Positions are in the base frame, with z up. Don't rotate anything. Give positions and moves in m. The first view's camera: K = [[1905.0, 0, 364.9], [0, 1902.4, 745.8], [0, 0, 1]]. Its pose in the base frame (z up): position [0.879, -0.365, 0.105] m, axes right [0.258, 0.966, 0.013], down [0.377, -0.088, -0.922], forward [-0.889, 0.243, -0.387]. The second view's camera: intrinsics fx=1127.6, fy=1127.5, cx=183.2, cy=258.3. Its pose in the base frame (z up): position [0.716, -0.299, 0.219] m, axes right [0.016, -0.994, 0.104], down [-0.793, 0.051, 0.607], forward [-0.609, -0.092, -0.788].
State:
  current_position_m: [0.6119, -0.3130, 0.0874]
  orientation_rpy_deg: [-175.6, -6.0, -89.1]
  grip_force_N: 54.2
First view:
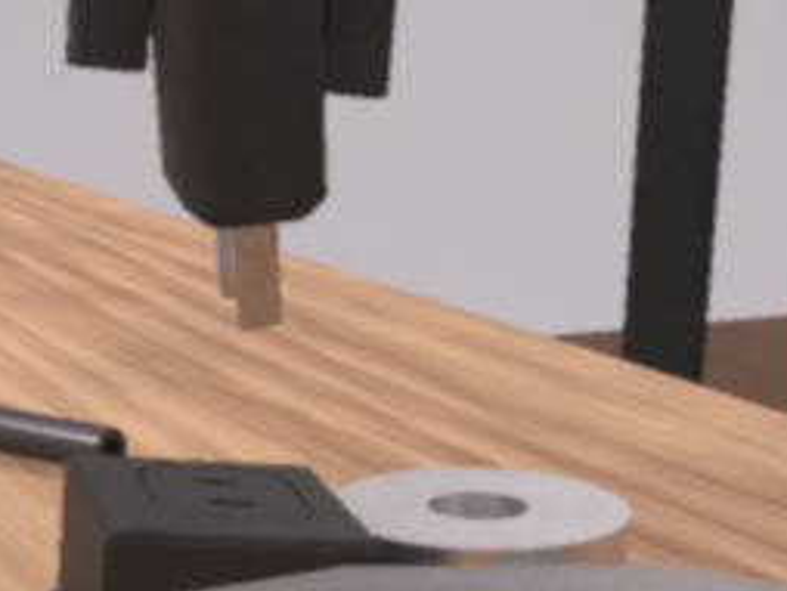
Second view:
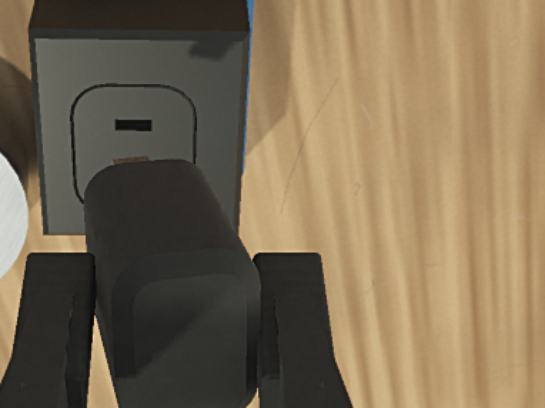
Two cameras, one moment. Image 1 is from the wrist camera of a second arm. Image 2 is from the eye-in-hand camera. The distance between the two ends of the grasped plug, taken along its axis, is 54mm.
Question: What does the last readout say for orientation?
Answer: [-175.6, -6.0, -89.1]

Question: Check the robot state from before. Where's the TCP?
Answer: [0.6119, -0.3130, 0.0874]

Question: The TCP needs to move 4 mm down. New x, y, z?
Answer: [0.6119, -0.3130, 0.0834]
